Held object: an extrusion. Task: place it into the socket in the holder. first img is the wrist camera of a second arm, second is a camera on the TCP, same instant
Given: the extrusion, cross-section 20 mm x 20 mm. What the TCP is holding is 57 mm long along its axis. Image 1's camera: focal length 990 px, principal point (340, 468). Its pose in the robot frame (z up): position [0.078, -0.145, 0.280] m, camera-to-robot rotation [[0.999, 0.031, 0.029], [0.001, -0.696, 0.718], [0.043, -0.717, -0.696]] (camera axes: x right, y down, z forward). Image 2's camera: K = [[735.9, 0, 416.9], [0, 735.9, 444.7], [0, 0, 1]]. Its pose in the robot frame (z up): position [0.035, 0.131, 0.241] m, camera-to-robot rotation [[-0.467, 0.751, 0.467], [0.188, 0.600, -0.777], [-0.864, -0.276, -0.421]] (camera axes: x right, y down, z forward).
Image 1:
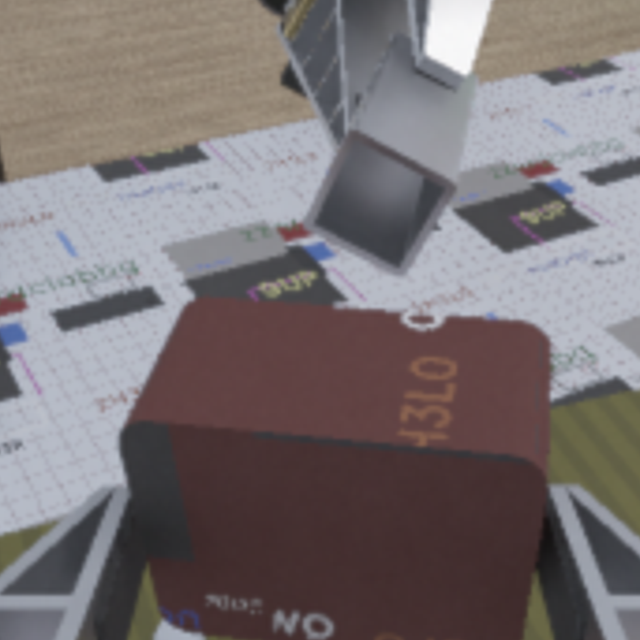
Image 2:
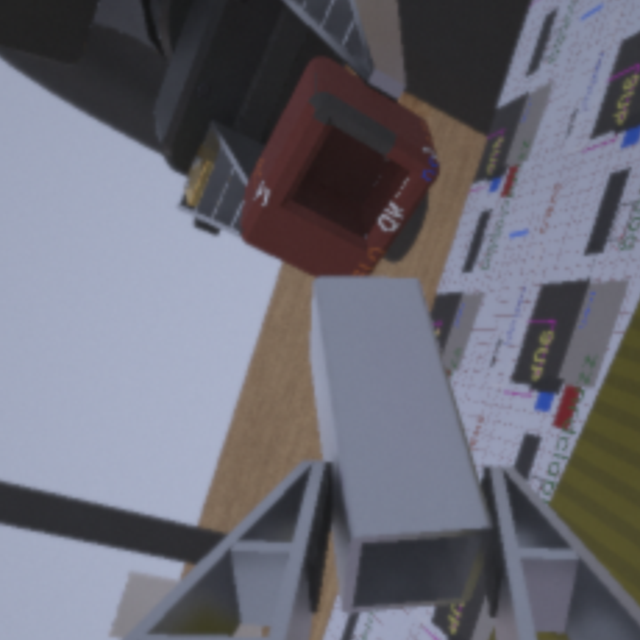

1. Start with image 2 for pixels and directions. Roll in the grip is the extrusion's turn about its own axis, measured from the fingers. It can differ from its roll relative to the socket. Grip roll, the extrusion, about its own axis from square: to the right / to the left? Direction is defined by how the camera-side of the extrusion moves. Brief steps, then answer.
Across its tip, its midline runs from (311, 320) to (414, 320)
Square in the fingers, that would run from (311, 325) to (414, 316)
So it's rolled about 7° to the right
Final answer: Right
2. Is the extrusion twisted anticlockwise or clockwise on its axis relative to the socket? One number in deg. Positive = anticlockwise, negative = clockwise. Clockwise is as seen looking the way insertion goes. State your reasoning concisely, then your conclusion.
Across its tip, its midline runs from (311, 320) to (414, 320)
Matched to the socket, that would run from (317, 302) to (406, 338)
So it's rolled about 26° anticlockwise
Final answer: 26
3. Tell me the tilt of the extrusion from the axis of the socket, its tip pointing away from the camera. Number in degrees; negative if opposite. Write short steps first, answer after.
Tip at (363, 320)
50 mm back along its center line: (407, 534)
If it were straight, that would be at (381, 527)
The difference has a component of 10.5 px further from the camera
At about 4.16 px/mm, that's 10.5 / 4.16 = 2.5 mm
Its back end leans asin(2.5 / 50) = 3° that way, so its tip points nearer to the camera
Final answer: -3
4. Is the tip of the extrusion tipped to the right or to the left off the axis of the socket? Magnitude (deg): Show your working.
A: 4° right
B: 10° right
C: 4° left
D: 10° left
Tip at (363, 320)
50 mm back along its center line: (407, 534)
If it were straight, that would be at (381, 527)
The difference has a component of 25.9 px to the right
At about 6.82 px/mm, that's 25.9 / 6.82 = 3.8 mm
Its back end leans asin(3.8 / 50) = 4° that way, so its tip points to the left
Final answer: C
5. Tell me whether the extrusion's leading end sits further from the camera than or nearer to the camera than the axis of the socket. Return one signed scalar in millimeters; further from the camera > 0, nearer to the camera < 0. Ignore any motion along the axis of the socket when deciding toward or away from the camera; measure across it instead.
-0.4
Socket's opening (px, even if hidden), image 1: (322, 412)
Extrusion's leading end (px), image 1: (377, 206)
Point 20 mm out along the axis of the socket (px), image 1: (348, 322)
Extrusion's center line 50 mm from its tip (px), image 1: (412, 107)
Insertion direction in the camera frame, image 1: [-0.17, 0.69, -0.71]
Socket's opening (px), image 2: (350, 189)
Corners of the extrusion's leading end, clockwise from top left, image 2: (313, 276), (421, 277), (407, 359), (309, 360)
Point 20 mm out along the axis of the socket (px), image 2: (354, 232)
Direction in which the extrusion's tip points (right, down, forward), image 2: [-0.18, -0.74, 0.65]
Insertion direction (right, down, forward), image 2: [-0.10, -0.72, 0.69]
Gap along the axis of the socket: 53.7 mm
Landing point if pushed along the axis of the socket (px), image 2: (352, 187)
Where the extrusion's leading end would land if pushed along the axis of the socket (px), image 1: (318, 413)
